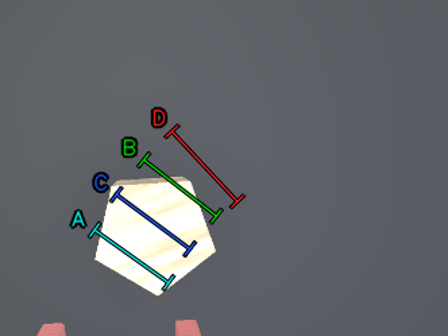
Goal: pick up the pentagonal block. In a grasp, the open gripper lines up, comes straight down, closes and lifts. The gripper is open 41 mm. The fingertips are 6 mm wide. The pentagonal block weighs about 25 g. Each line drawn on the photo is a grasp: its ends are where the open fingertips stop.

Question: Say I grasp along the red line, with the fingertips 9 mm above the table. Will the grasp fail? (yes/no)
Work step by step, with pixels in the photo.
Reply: Open fingertips: (171, 131) and (237, 201)
Way in: clear.
Between the pads: nothing. They close 7 mm to the side of it.
Answer: yes
